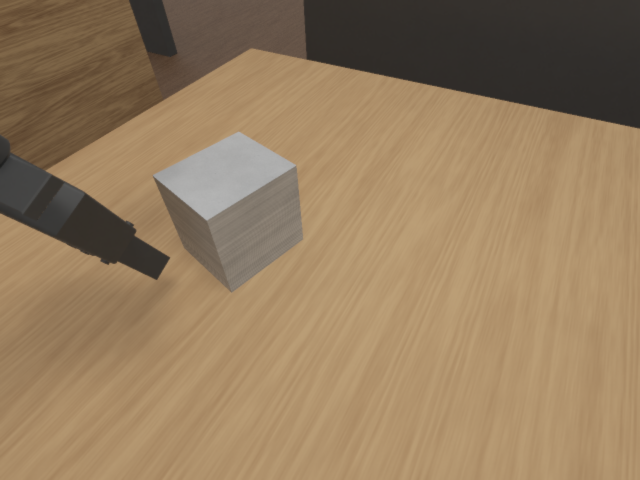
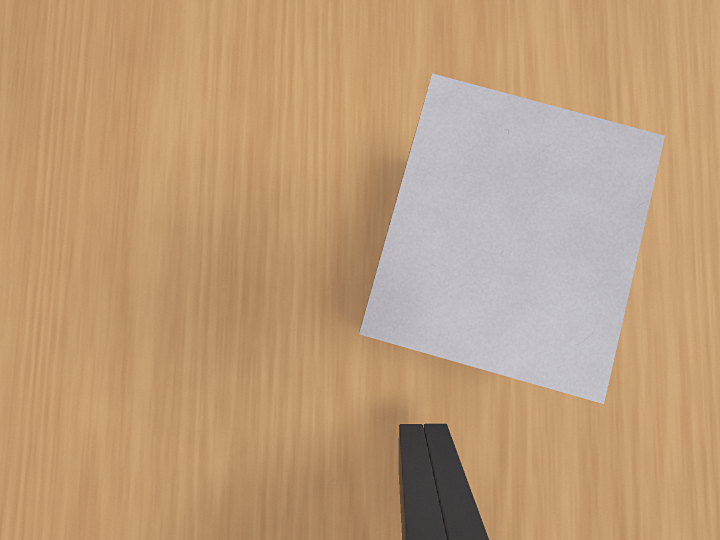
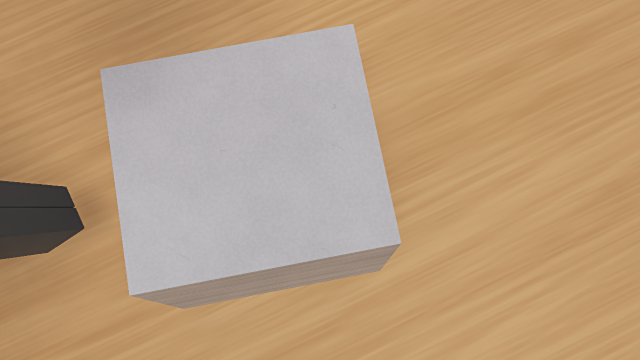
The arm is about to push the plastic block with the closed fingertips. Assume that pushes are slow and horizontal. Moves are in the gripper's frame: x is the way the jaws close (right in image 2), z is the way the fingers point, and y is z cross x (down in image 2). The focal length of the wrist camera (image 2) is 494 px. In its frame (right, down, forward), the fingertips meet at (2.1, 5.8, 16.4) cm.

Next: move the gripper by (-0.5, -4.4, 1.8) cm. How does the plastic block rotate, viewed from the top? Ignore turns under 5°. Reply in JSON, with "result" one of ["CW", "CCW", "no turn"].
{"result": "CW"}

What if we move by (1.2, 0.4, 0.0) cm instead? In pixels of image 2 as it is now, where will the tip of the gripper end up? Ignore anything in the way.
(457, 456)

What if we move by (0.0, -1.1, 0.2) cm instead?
(422, 413)
